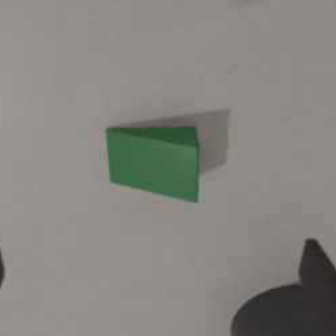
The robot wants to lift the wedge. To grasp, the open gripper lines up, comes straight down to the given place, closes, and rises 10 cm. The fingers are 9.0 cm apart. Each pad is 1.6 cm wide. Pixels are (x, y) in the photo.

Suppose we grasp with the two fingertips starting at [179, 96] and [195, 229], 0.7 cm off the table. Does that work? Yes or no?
Yes
